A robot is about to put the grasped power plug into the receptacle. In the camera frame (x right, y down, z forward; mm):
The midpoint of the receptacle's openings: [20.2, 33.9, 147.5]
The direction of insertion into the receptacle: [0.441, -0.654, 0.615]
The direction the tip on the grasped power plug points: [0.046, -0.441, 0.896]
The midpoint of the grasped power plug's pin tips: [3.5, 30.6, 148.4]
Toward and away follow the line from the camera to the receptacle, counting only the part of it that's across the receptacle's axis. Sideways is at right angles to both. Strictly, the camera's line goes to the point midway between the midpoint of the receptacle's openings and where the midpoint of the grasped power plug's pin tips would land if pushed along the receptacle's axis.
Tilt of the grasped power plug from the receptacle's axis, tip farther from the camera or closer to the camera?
farther

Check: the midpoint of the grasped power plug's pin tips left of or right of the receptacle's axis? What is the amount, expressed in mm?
16.4 mm left

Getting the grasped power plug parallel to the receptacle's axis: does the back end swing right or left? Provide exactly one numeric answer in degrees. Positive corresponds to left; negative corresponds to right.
18
